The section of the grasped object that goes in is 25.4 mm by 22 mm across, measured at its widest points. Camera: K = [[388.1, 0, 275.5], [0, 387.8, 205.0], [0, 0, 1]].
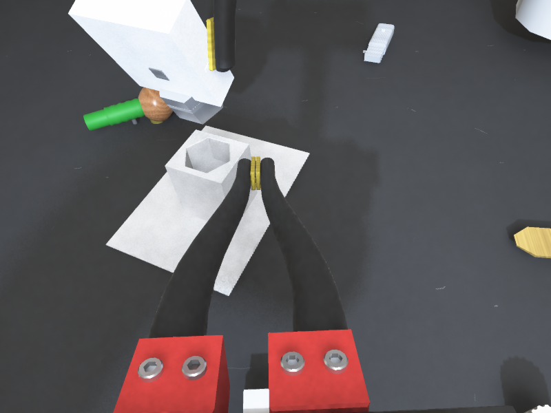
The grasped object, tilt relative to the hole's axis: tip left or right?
right
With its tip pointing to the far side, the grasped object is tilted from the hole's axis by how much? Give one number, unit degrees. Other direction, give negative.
18
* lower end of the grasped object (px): [201, 102]
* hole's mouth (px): [207, 154]
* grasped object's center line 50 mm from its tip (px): [143, 28]
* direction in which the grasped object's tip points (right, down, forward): [0.23, 0.28, 0.93]
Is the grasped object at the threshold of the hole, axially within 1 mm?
no
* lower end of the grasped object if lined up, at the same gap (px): [193, 104]
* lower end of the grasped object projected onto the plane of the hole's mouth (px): [214, 152]
